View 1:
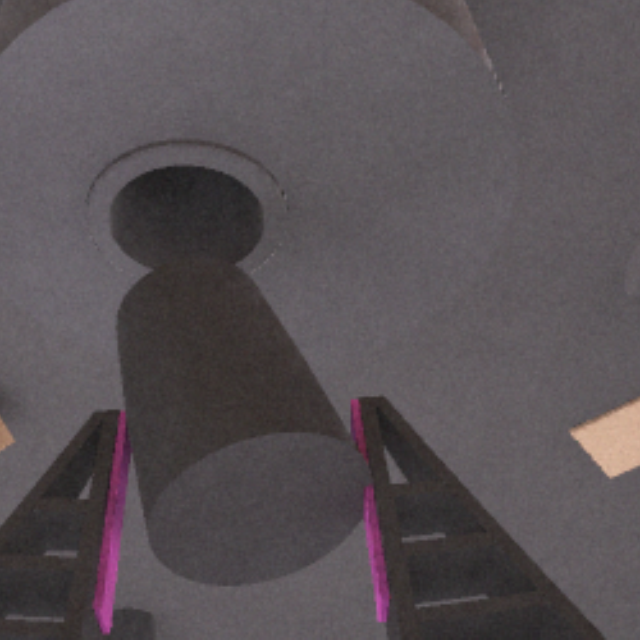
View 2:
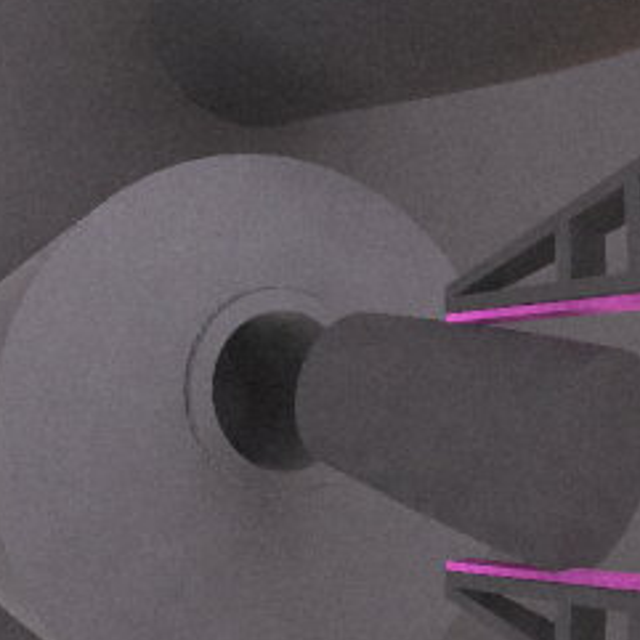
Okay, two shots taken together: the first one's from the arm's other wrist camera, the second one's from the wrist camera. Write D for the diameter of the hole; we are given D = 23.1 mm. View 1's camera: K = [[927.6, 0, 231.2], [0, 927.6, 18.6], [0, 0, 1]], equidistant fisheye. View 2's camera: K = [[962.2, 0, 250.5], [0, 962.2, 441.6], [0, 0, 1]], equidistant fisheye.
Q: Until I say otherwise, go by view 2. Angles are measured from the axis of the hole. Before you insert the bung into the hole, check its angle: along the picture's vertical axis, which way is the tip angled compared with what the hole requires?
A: Up
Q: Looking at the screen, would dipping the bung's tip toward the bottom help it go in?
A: Yes
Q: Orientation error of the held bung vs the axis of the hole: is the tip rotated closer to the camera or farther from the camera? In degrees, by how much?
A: Closer, 11°
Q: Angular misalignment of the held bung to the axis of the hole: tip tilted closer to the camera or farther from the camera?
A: Closer
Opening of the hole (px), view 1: [186, 223]
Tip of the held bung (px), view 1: [190, 320]
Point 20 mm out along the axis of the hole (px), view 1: [183, 329]
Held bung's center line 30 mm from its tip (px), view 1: [248, 477]
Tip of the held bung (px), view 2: [355, 390]
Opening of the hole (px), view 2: [286, 390]
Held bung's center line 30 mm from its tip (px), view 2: [554, 451]
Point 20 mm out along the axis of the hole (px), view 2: [363, 383]
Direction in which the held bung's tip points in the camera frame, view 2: [-0.62, -0.24, 0.75]
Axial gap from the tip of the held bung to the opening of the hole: 1.83 cm
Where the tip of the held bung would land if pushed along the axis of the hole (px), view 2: [285, 396]
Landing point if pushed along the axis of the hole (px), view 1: [192, 223]
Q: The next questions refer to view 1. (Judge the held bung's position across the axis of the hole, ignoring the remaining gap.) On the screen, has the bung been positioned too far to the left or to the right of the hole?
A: It has been positioned too far to the right.
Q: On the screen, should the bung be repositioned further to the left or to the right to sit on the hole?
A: It should be repositioned further to the left.
